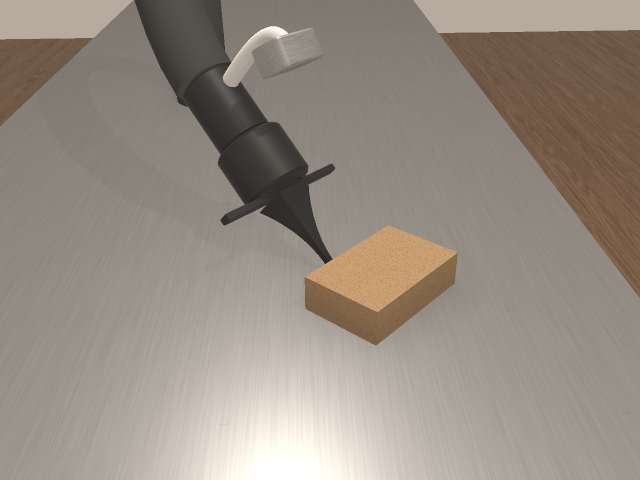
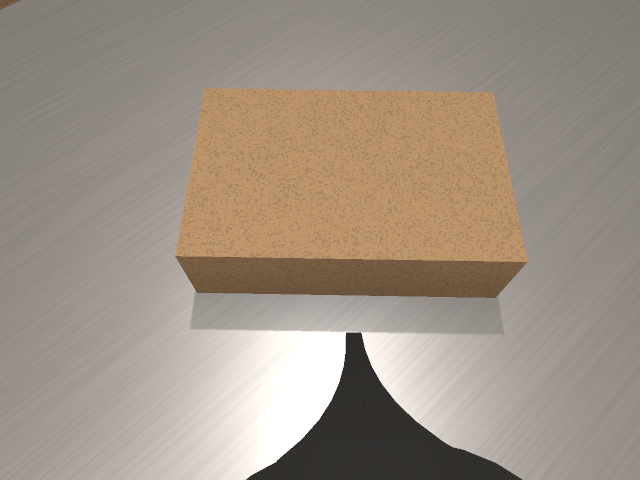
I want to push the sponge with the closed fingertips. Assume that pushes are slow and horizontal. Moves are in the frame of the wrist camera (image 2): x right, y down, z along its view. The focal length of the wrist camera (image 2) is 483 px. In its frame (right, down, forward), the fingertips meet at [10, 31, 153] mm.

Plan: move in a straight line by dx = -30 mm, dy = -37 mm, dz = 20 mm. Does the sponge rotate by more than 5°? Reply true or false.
true
